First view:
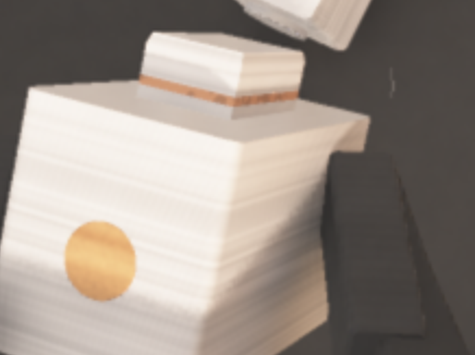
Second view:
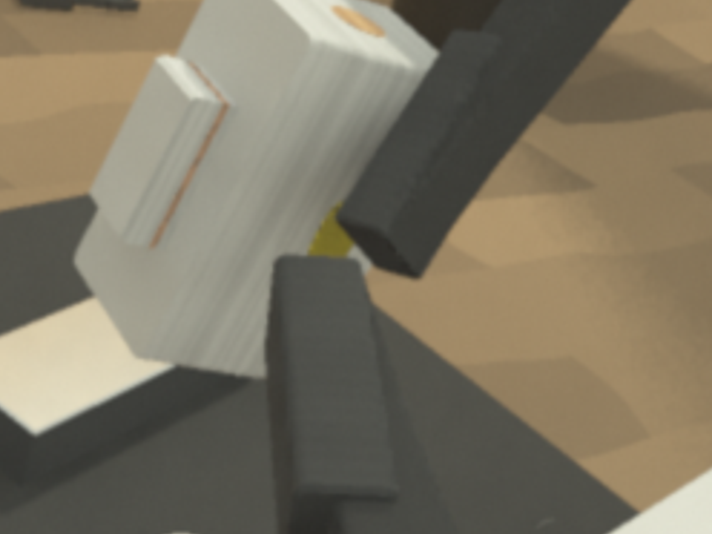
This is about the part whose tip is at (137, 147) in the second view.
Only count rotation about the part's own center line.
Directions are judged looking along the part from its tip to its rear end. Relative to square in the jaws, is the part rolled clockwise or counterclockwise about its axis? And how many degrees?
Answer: Clockwise, 23°
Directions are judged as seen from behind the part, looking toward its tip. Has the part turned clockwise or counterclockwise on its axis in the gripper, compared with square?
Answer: Counterclockwise
